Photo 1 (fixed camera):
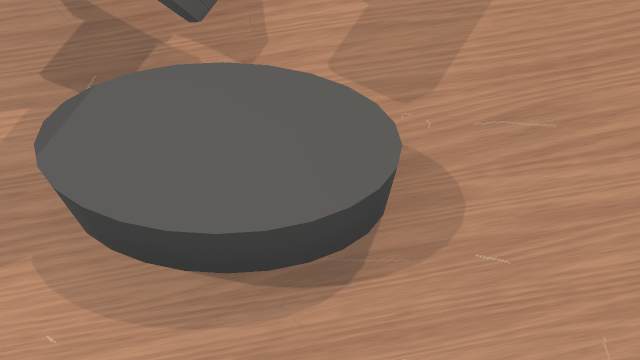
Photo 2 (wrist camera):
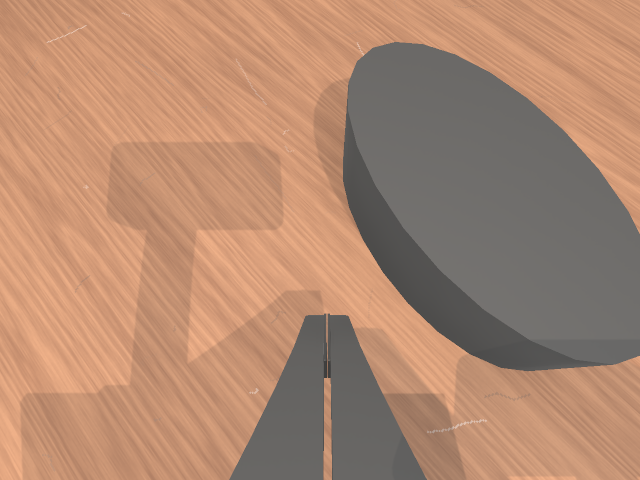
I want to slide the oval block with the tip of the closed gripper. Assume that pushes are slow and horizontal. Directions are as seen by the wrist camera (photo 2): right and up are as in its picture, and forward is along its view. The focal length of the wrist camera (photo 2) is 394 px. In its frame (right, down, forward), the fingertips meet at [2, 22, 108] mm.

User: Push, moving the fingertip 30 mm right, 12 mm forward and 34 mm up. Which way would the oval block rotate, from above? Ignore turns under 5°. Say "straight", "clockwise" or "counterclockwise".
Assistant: clockwise

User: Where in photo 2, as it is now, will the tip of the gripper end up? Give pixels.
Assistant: [423, 202]

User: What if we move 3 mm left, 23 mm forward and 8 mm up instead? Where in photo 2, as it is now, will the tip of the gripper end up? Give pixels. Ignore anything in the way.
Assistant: [316, 283]
